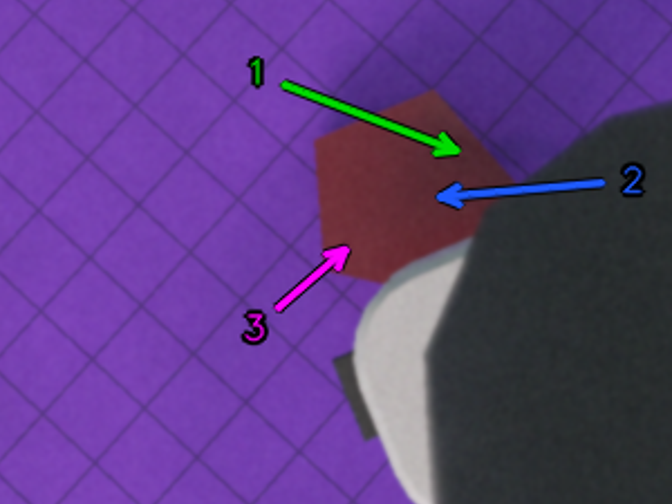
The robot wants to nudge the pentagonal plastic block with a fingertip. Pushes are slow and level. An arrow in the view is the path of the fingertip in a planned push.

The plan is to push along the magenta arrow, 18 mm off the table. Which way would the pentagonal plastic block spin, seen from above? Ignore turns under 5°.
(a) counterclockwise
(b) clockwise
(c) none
c
